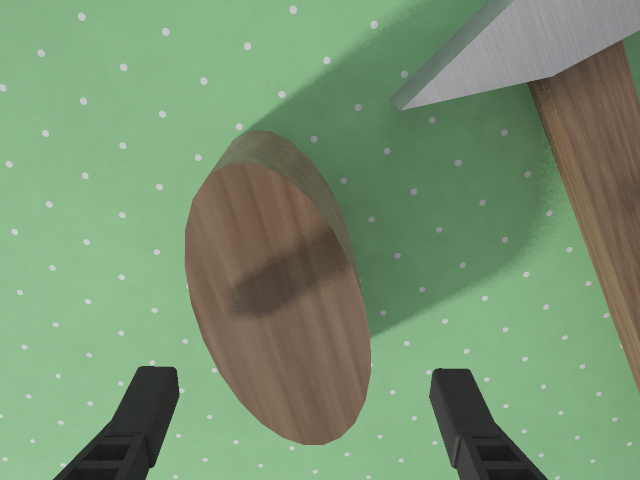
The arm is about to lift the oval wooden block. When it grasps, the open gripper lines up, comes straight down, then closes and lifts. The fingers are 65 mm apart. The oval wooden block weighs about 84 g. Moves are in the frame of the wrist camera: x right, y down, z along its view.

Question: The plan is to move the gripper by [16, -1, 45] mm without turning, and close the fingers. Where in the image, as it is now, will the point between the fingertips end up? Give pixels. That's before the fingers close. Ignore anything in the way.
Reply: [353, 342]

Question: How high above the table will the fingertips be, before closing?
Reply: 14 mm

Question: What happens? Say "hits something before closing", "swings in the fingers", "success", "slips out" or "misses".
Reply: hits something before closing
